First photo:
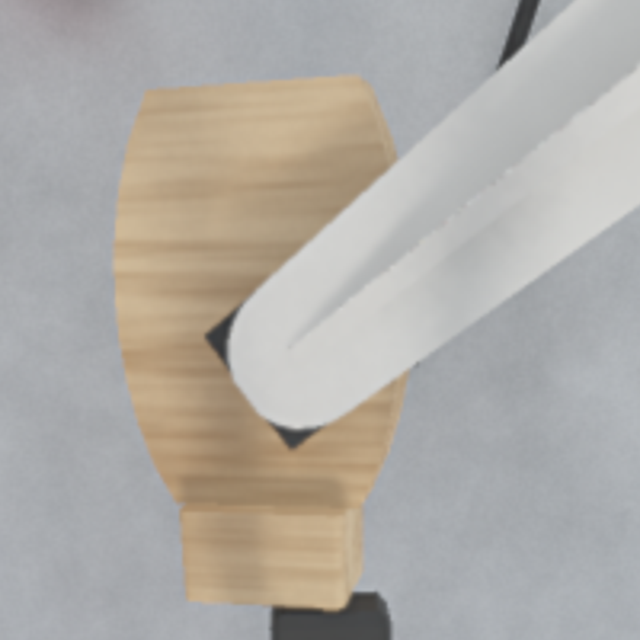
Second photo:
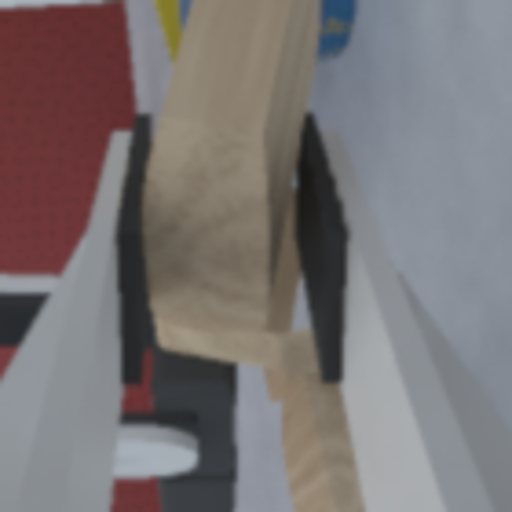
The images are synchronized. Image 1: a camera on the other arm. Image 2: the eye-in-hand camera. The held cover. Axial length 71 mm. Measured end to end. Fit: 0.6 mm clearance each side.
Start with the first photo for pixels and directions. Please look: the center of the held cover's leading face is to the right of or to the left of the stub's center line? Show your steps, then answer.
Leading end at [277, 585], stub at [329, 602]
Gap along the axis ≈ 0.8 mm
Pushed straight on, it lands at [277, 589]
Its miss has a component of 51.5 px to the left
Scale that way ≈ 6.21 px/mm
Offset = 51.5 / 6.21 = 8.3 mm
Answer: Left
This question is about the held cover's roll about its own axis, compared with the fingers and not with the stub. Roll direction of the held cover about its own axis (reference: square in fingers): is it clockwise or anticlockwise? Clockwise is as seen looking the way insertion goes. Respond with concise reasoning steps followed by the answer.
Across its leading end, its midline runs from [203, 581] to [354, 588]
Square in the fingers, that would run from [199, 586] to [355, 583]
So it's rolled about 12° clockwise
Answer: Clockwise
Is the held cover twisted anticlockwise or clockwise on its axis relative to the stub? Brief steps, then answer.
Across its leading end, its midline runs from [203, 581] to [354, 588]
Matched to the stub, that would run from [199, 586] to [355, 583]
So it's rolled about 12° clockwise
Answer: Clockwise
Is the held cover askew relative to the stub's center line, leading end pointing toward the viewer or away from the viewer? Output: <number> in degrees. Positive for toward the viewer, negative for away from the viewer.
-1
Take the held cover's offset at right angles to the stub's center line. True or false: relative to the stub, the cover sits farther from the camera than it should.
True
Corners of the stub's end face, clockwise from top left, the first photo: [280, 592], [377, 590], [383, 612], [278, 614]
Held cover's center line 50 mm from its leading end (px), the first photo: [266, 253]
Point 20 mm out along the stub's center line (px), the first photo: [328, 475]
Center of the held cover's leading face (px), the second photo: [235, 288]
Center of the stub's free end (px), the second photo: [193, 337]
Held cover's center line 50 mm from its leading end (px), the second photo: [236, 121]
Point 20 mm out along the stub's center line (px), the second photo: [192, 284]
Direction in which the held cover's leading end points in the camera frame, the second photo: [0.03, 0.56, 0.83]
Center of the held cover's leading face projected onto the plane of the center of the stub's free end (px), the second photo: [235, 290]
